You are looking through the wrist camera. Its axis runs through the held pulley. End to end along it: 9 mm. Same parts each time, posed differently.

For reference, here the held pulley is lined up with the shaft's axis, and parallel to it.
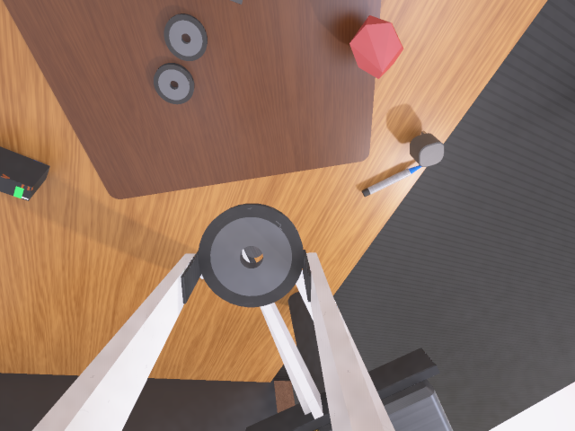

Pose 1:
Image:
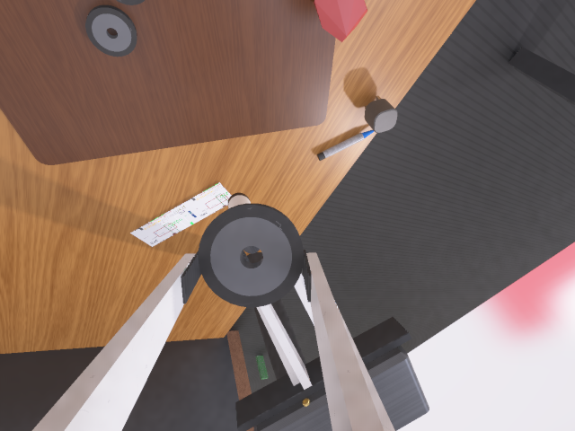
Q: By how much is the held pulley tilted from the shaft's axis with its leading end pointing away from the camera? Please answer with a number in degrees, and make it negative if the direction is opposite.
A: 11

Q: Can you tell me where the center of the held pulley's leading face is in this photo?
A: x=252, y=252

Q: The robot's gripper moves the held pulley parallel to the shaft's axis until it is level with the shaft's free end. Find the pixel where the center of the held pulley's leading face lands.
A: x=251, y=247

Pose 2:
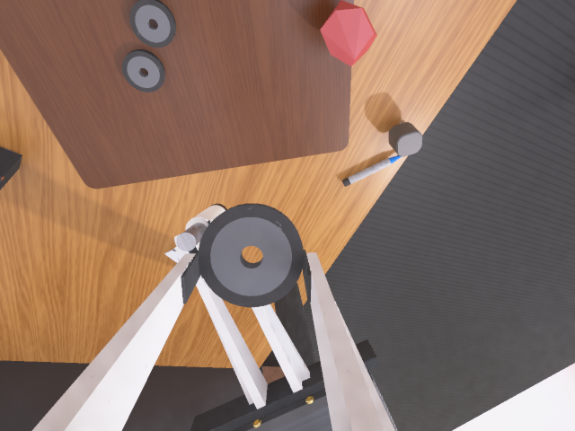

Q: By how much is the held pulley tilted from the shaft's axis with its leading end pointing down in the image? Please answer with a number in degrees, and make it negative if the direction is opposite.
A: 2

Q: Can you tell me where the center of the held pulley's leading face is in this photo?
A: x=252, y=252

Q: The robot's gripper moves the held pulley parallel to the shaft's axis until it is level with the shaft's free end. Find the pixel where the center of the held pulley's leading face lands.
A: x=254, y=247

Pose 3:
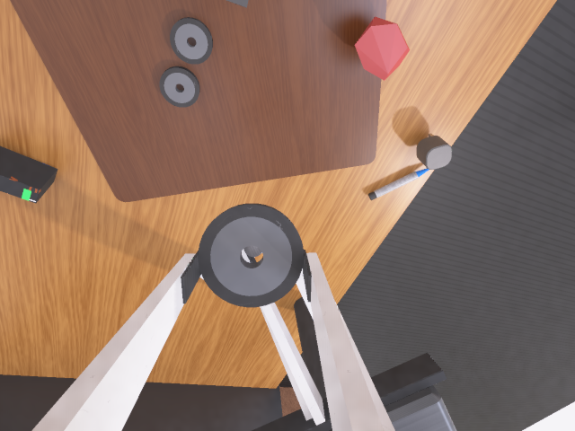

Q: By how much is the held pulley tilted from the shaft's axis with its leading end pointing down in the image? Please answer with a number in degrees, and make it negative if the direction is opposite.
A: 0

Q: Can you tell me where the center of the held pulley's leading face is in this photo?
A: x=252, y=252

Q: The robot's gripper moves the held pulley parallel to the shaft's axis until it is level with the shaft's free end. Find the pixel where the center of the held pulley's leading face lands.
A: x=253, y=250

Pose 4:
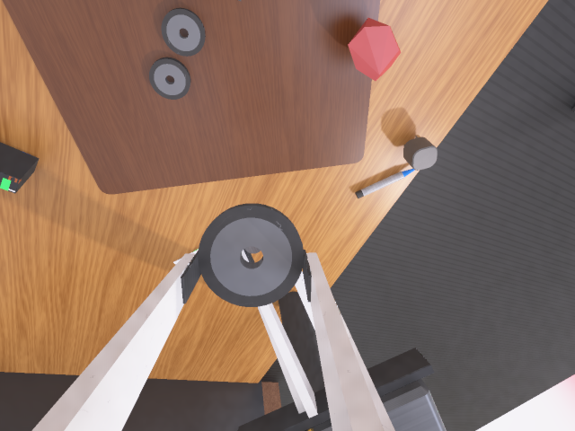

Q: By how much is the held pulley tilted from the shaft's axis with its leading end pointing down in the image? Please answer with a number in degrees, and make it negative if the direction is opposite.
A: -2

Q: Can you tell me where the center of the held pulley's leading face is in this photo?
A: x=252, y=252

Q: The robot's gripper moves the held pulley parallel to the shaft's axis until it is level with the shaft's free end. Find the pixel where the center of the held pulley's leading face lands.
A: x=253, y=249

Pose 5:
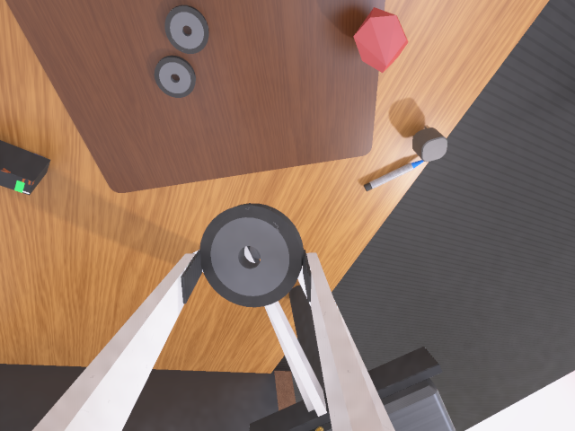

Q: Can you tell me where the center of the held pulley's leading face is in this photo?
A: x=254, y=252

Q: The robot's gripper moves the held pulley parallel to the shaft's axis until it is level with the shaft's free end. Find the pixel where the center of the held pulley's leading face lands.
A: x=255, y=248
